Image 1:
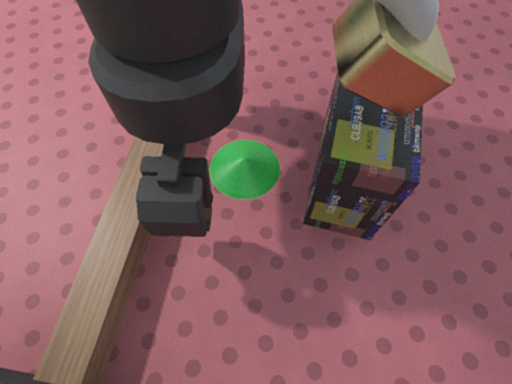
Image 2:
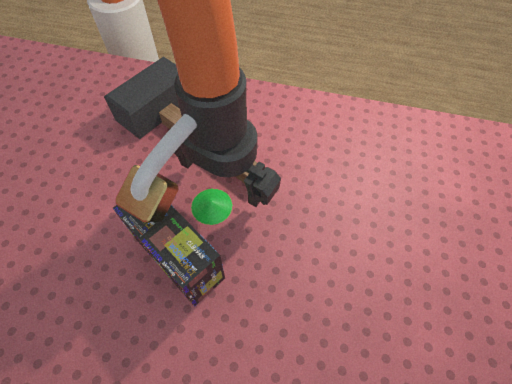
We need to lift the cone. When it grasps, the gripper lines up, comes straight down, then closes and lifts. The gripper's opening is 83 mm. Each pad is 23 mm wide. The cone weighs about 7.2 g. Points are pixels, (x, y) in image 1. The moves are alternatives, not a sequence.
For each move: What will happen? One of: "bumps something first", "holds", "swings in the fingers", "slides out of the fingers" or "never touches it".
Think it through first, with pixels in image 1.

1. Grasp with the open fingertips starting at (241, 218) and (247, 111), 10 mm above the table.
Way in: clear.
The fingers overlap it by 3 mm from their tips.
They meet a corner or a slope.
That's too steep for friction to hold.
Answer: slides out of the fingers

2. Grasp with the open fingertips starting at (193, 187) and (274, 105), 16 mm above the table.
Way in: clear.
Between the pads: nothing. They close 4 mm short of it.
Answer: never touches it
